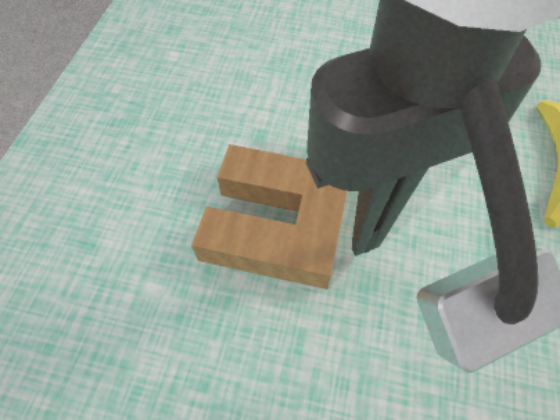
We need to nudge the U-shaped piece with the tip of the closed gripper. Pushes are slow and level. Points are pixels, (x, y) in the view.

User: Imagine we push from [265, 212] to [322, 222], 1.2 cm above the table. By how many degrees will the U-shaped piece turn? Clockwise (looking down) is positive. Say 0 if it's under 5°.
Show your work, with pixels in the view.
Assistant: In the view, it goes mostly right.
The center of mass is at [280, 214].
The push's line passes through the center of mass.
Pushing right, through the center of mass, slides it with almost no turn.
Answer: 0
